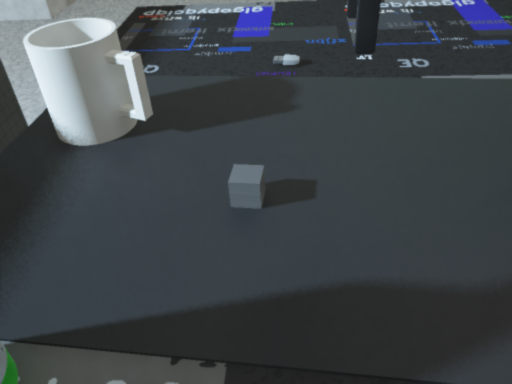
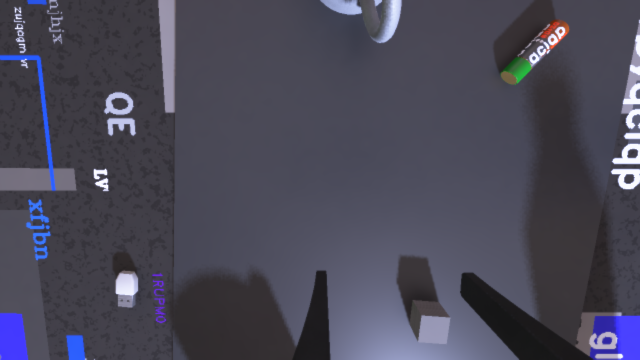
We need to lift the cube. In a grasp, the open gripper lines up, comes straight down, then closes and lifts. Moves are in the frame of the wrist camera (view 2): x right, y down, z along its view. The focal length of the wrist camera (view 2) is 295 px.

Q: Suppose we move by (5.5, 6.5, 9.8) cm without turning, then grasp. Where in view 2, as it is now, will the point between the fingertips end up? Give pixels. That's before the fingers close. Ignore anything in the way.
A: (431, 321)

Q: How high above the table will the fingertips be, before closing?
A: 1.4 cm

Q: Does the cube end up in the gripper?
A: Yes.
